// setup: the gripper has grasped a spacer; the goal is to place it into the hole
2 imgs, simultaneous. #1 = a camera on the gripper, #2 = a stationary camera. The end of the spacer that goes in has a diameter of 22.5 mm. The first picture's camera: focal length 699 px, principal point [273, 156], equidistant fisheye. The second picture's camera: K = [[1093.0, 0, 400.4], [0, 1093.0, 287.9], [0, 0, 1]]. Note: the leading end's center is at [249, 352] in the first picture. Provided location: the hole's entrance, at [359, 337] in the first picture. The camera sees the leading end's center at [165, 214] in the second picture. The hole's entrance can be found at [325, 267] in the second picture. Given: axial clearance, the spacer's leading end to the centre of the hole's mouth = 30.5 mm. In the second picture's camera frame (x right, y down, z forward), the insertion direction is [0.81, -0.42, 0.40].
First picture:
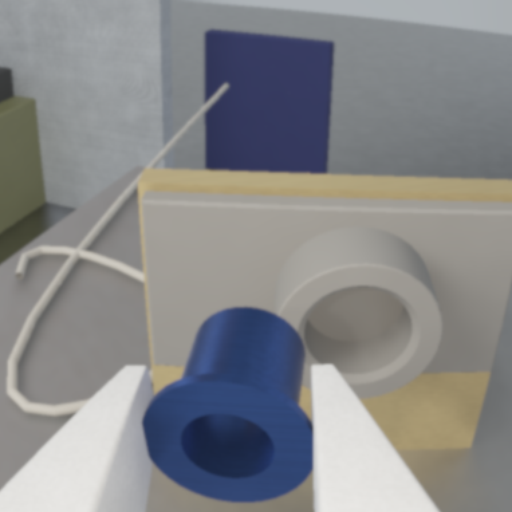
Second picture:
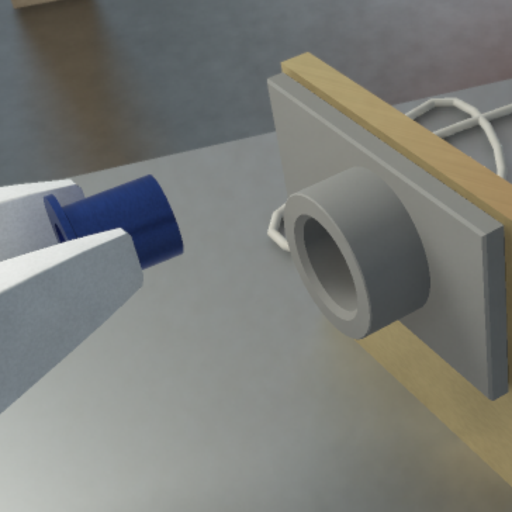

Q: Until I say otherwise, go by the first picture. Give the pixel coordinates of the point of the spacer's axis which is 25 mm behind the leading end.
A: [228, 440]

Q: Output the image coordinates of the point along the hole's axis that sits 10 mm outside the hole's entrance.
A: [362, 362]

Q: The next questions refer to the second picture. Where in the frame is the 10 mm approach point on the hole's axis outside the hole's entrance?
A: [293, 283]

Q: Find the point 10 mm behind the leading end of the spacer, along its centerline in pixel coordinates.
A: [129, 228]

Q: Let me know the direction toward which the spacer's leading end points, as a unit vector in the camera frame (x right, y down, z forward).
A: [0.86, -0.38, 0.34]

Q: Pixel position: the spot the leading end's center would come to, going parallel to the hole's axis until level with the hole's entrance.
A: [266, 170]

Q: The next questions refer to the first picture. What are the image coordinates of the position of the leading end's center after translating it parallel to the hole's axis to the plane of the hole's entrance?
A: [256, 272]

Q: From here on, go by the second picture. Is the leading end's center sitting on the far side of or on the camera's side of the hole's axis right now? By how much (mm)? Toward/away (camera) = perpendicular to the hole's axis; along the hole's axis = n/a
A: Far side, 9.3 mm

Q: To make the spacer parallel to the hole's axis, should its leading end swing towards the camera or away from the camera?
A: Away

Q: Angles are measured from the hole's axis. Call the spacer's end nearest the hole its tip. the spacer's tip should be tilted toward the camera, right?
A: no

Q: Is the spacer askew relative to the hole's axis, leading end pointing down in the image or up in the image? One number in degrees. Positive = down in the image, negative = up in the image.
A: 3

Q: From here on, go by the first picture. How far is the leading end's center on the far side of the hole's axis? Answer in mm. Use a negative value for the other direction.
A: -20.3

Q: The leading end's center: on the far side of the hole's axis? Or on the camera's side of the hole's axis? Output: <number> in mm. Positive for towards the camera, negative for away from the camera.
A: 20.3
